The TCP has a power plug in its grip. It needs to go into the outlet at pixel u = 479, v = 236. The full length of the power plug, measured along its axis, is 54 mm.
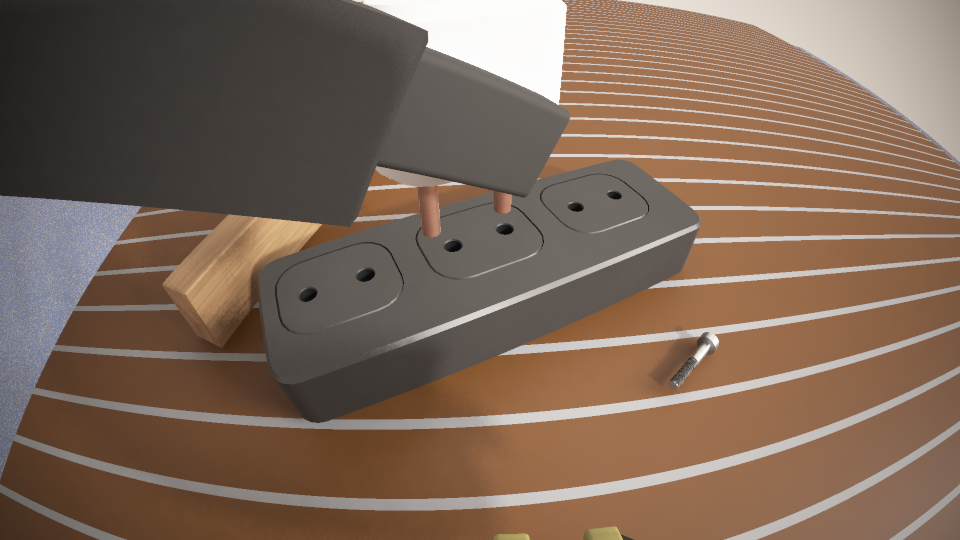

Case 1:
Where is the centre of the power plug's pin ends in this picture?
(468, 221)
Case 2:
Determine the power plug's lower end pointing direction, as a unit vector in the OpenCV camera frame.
[0.01, 0.71, 0.70]
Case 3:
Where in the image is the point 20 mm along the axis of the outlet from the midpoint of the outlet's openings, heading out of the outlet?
(478, 186)
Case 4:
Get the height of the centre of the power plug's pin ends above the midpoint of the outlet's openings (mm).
27.5 mm
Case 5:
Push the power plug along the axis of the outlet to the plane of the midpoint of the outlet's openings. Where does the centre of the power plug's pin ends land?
(470, 297)
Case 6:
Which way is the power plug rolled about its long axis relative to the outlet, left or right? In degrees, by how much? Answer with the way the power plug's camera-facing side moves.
right, 2°
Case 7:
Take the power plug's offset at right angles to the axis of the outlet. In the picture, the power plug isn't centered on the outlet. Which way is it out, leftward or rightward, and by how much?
Leftward, 3.1 mm
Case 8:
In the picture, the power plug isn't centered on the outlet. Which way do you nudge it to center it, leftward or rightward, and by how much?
Rightward, 3.1 mm
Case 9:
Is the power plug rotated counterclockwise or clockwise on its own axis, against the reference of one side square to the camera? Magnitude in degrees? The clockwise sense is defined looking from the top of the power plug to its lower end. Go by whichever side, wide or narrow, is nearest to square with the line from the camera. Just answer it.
counterclockwise, 25°
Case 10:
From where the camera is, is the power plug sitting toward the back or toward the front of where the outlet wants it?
front
